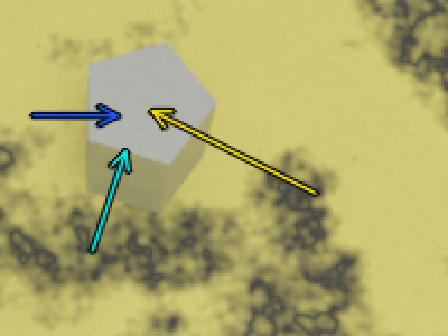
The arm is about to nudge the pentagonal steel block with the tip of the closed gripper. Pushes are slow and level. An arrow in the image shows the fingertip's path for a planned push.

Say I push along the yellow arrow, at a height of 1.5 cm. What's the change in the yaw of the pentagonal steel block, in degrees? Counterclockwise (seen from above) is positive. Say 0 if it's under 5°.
44
